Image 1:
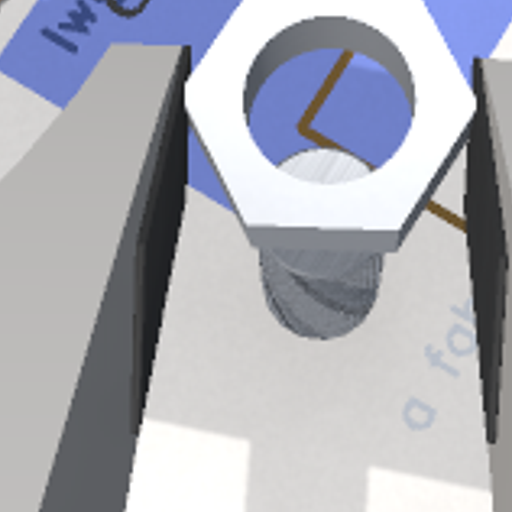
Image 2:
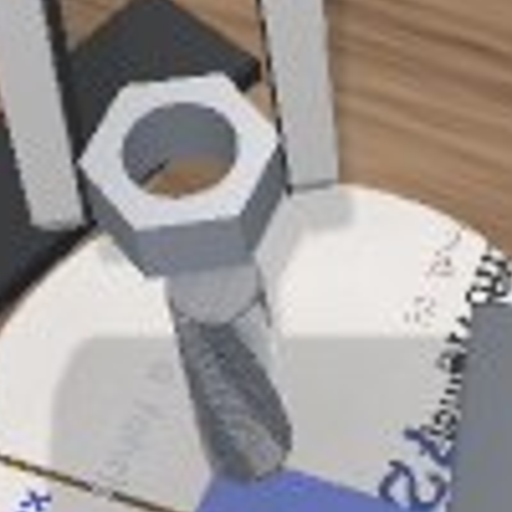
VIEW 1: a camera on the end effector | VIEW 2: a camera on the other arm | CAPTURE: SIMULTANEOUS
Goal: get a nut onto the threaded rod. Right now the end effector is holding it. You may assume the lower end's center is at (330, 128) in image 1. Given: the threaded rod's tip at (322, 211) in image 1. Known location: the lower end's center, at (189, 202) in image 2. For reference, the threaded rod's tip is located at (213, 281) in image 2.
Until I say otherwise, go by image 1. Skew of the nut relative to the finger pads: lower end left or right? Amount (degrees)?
1 degree right
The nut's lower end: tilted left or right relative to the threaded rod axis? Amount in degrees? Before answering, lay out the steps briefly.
Lower end at (330, 128)
10 mm back along its center line: (329, 99)
If it were straight, that would be at (331, 99)
The difference has a component of 2.0 px left
At about 13.49 px/mm, that's 2.0 / 13.49 = 0.1 mm
Its top leans asin(0.1 / 10) = 1° that way, so its lower end points right
Final answer: 1 degree right
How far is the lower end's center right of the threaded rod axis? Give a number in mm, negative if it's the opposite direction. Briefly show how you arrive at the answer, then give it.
Lower end at (330, 128), threaded rod at (322, 211)
Gap along the axis ≈ 21.1 mm
Pushed straight on, it lands at (329, 180)
Its miss has a component of 6.4 px right
Scale that way ≈ 11.6 px/mm
Offset = 6.4 / 11.6 = 0.6 mm
Final answer: +0.6
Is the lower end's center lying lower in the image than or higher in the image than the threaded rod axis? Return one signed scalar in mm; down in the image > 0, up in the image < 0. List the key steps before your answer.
Lower end at (330, 128), threaded rod at (322, 211)
Gap along the axis ≈ 21.1 mm
Pushed straight on, it lands at (329, 180)
Its miss has a component of 31.4 px up in the image
Scale that way ≈ 11.48 px/mm
Offset = 31.4 / 11.48 = 2.7 mm
Final answer: -2.7
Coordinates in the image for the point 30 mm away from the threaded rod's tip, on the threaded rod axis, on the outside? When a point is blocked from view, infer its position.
(323, 138)
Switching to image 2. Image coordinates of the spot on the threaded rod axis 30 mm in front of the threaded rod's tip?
(182, 135)
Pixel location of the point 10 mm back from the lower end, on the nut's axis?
(180, 150)
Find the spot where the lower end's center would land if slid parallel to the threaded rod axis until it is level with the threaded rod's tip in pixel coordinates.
(211, 301)
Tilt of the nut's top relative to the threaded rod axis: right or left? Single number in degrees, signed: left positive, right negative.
-1
